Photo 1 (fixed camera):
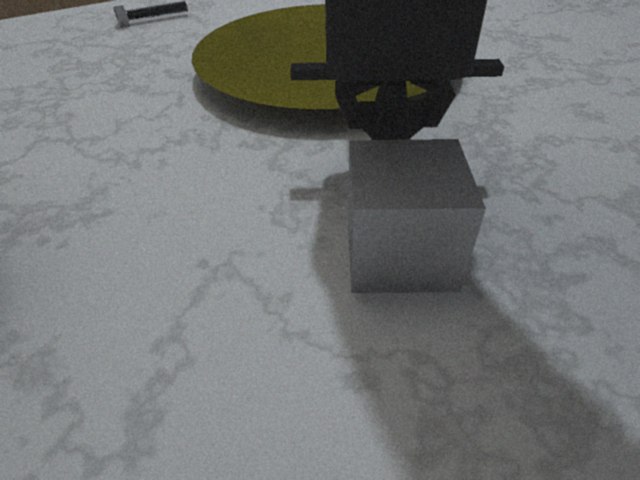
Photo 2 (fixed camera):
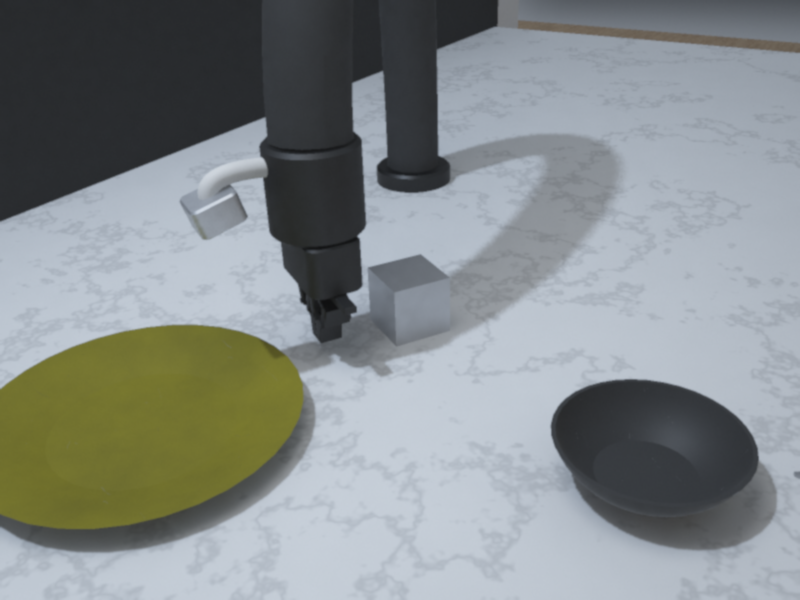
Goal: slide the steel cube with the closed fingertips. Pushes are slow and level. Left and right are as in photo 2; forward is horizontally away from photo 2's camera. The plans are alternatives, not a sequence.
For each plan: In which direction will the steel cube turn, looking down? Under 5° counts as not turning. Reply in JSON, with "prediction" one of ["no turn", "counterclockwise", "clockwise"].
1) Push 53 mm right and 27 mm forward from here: {"prediction": "no turn"}
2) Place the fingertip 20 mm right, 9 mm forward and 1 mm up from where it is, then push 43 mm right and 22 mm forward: {"prediction": "no turn"}
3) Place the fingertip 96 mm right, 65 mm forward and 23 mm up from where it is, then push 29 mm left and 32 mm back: {"prediction": "no turn"}
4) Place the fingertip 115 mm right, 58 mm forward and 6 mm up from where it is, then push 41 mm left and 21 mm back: {"prediction": "no turn"}
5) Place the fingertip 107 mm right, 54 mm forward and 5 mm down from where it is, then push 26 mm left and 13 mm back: {"prediction": "no turn"}
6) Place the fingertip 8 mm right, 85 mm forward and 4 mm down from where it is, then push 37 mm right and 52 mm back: {"prediction": "counterclockwise"}
